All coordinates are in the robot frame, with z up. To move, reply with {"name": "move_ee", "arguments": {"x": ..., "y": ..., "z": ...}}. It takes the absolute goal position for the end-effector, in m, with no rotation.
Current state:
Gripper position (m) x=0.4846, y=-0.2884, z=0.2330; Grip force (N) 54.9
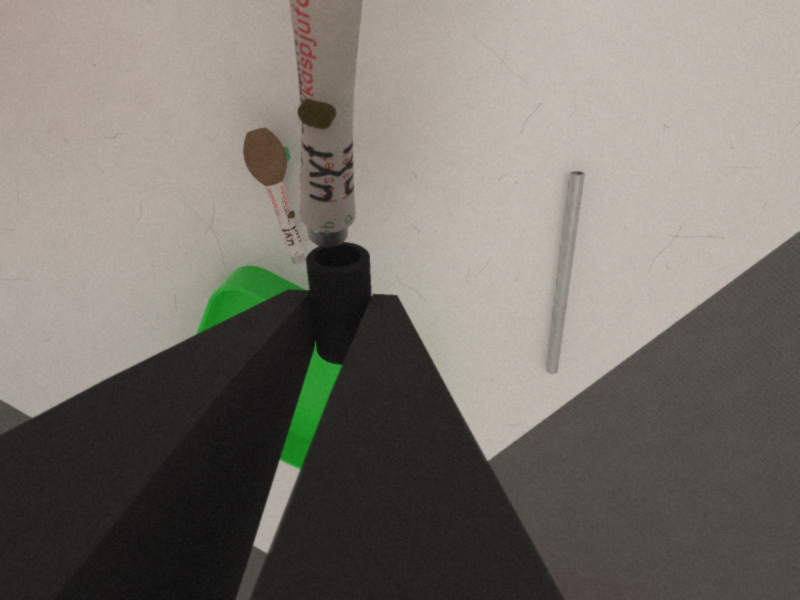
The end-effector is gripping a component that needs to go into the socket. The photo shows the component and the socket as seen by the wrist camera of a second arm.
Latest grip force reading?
54.9 N
